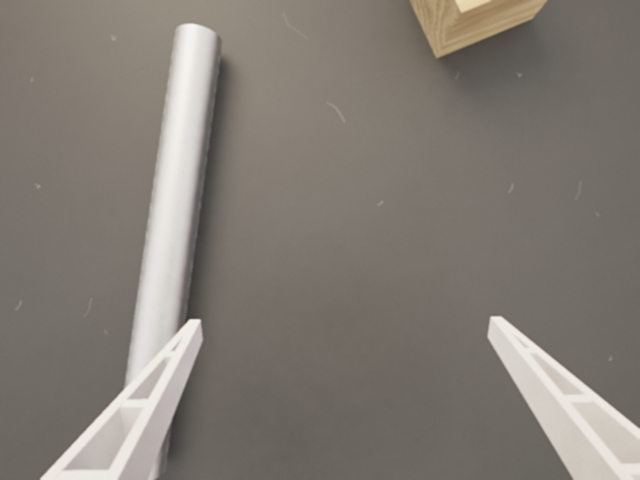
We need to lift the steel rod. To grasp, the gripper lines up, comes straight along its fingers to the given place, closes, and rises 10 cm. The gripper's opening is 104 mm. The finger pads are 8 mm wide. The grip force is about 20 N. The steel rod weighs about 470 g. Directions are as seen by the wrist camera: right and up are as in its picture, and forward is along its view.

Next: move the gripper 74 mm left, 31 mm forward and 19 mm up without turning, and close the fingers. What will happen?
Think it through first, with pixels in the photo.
Open fingertips: [48, 272] and [291, 269]
Their height above the table: 8 mm
Way in: clear.
The fingers overlap it by 16 mm from their tips.
Width at the pads: 20 mm
Once gripped, the pads press on it about 5° from head-on.
Weight: about 470 g
Center of mass: [170, 245]
The pads can hold that.
Answer: It's held firmly, and lifts cleanly.

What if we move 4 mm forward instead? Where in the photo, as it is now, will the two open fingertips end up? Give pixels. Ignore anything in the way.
[204, 327] and [485, 324]

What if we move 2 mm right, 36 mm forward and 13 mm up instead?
[227, 284] and [461, 281]

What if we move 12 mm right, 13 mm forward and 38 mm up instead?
[240, 226] and [507, 224]

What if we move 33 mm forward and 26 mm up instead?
[221, 253] and [460, 251]

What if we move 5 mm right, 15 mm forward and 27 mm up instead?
[223, 253] and [487, 251]

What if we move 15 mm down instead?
[201, 372] and [489, 369]

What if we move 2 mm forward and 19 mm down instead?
[202, 381] and [487, 377]
